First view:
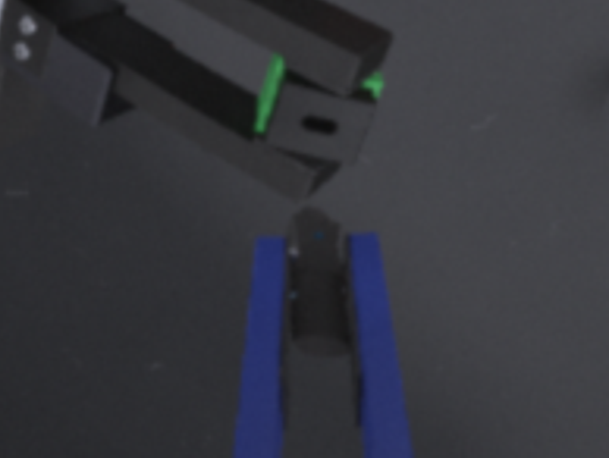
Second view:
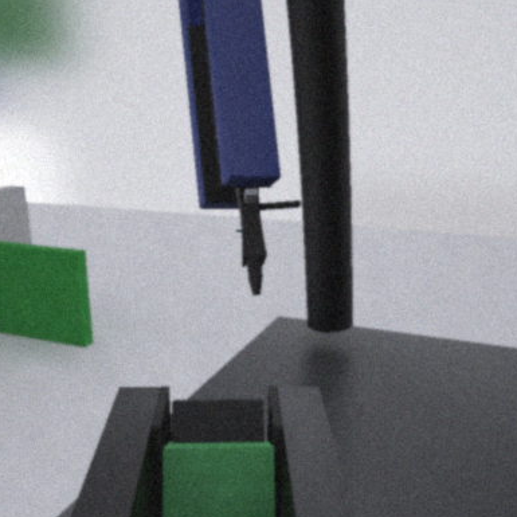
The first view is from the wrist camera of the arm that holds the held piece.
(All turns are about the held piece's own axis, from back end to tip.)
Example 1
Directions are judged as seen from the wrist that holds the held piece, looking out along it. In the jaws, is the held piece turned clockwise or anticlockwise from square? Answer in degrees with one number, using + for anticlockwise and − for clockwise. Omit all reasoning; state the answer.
-18
